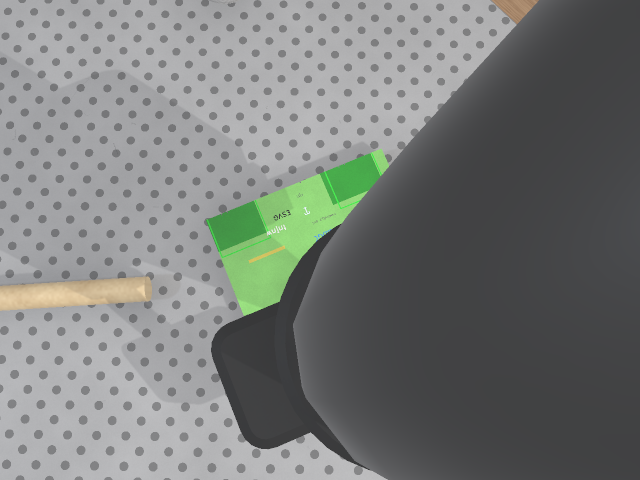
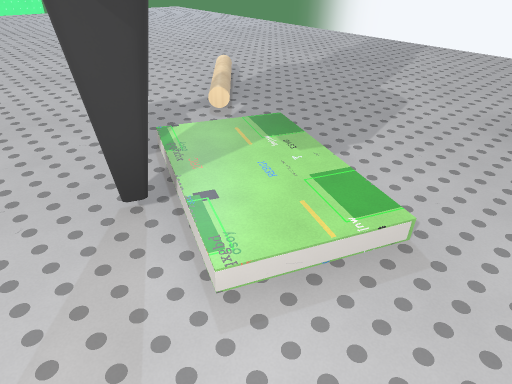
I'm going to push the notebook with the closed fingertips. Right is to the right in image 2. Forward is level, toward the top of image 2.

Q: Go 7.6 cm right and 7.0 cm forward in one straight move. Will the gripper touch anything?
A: Yes
